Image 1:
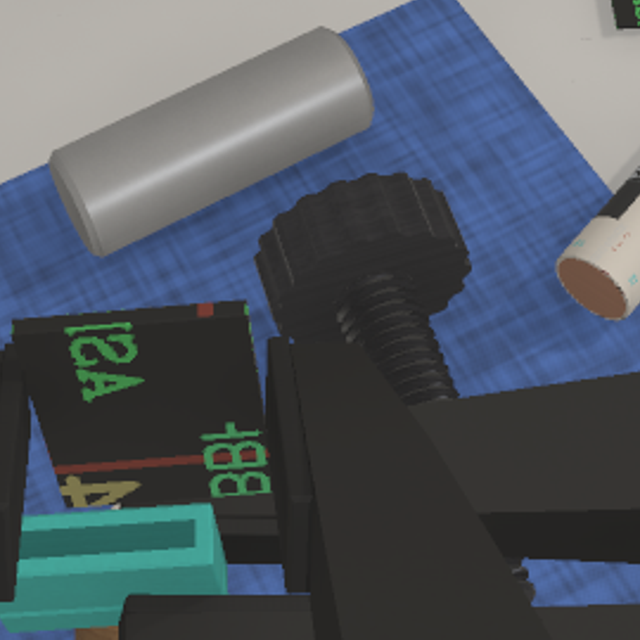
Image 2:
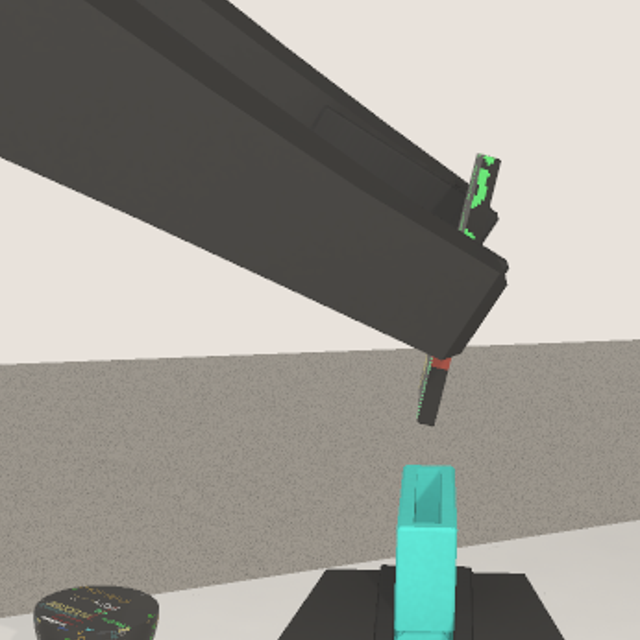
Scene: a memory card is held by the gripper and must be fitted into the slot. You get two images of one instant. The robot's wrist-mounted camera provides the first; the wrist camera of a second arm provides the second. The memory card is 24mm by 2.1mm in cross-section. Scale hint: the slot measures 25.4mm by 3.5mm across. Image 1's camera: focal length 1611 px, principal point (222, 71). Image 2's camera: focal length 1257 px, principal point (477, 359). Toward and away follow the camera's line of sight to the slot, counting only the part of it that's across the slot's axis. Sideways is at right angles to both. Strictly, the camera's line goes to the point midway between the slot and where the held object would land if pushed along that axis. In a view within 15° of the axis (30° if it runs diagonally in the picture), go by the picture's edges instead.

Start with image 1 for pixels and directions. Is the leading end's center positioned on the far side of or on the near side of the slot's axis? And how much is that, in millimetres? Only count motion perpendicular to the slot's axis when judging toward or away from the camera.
near side, 4.4 mm

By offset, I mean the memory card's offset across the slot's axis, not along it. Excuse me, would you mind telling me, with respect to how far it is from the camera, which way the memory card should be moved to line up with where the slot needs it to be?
Farther from the camera

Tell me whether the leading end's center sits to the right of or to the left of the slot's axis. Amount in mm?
right, 10.5 mm

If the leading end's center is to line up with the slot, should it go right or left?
left

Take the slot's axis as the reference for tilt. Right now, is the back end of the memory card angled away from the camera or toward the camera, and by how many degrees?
Away from the camera, 12 degrees

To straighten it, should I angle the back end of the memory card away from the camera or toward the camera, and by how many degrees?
Toward the camera, 12 degrees

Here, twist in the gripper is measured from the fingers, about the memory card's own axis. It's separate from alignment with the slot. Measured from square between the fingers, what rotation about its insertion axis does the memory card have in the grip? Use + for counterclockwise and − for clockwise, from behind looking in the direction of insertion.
-2°

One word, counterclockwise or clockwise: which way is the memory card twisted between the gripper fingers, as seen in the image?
clockwise
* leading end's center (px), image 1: (170, 493)
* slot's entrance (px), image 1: (92, 540)
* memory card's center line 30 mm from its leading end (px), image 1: (131, 328)
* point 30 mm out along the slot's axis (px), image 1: (49, 445)
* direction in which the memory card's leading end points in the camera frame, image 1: [0.11, 0.73, 0.67]
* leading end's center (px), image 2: (426, 404)
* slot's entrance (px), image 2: (428, 493)
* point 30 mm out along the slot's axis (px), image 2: (434, 277)
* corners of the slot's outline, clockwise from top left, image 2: (417, 468), (440, 468), (441, 523), (413, 522)
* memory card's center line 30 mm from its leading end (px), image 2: (484, 172)
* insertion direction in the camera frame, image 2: [-0.04, 0.98, 0.19]
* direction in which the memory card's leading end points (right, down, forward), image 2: [-0.24, 0.96, 0.16]
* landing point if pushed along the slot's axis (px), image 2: (422, 519)
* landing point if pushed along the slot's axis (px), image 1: (184, 538)
